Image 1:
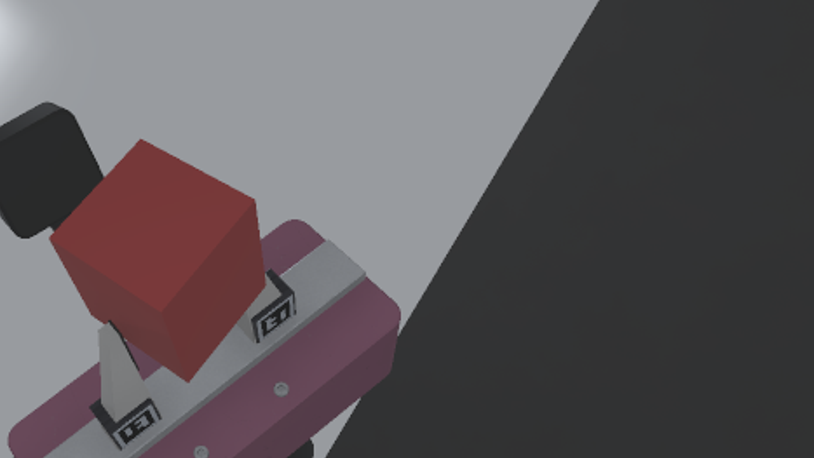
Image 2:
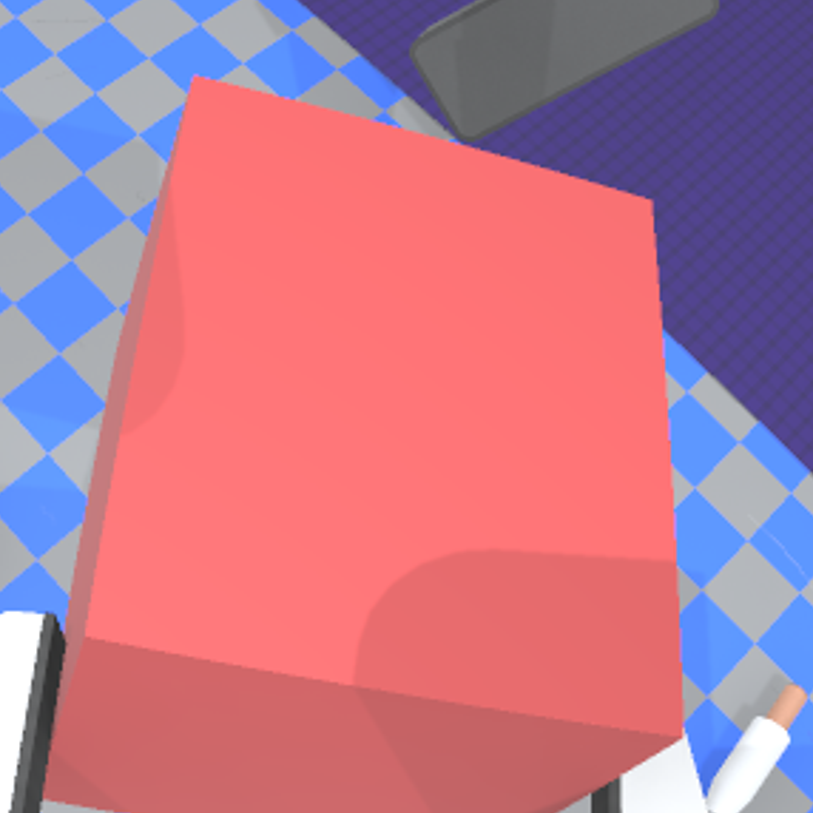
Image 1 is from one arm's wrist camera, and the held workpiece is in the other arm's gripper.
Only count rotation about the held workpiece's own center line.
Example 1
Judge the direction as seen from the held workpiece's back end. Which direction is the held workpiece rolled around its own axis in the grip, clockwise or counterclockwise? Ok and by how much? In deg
clockwise, 14°
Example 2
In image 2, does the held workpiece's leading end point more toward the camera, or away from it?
away
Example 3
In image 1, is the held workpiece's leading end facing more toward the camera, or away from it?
toward
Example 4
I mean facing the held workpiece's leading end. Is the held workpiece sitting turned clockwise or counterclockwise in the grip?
counterclockwise
